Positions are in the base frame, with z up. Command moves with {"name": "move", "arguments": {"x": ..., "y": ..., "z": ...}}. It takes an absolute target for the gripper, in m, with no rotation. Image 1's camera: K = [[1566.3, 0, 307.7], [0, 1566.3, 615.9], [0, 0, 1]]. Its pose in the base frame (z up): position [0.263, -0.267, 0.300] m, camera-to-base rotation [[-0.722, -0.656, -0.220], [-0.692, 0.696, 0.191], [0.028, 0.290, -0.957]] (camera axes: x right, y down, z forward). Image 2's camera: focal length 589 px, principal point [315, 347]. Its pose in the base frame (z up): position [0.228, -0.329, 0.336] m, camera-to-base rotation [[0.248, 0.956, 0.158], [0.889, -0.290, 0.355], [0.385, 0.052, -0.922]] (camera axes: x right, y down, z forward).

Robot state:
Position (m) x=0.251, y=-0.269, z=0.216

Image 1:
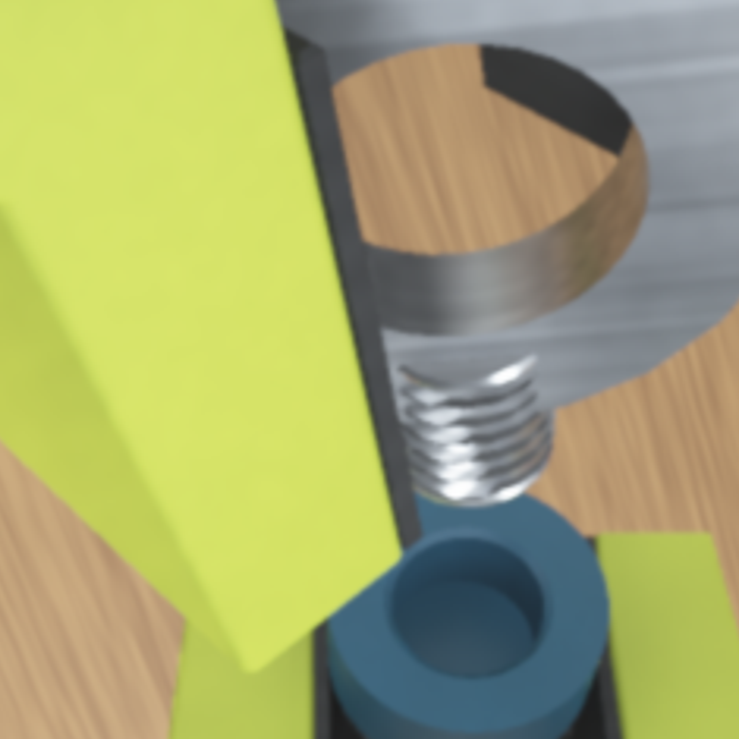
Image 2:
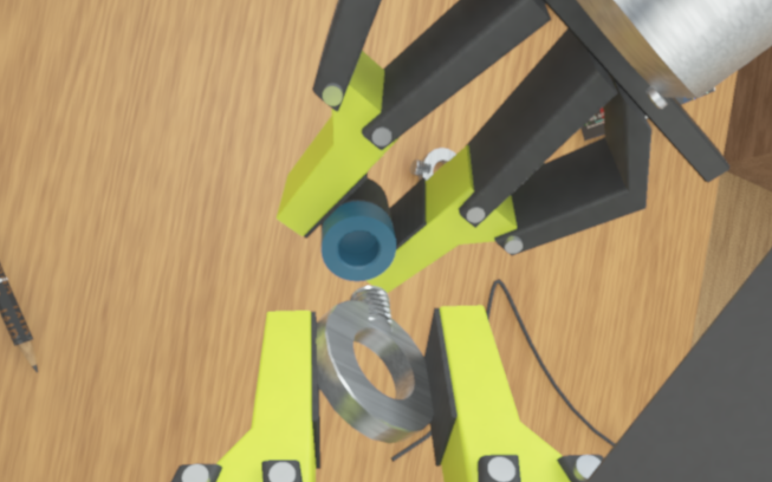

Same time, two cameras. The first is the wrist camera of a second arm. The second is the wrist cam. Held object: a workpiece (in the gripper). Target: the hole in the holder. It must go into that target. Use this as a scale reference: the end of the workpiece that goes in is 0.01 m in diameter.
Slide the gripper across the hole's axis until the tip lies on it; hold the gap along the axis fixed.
{"name": "move", "arguments": {"x": 0.250, "y": -0.270, "z": 0.216}}
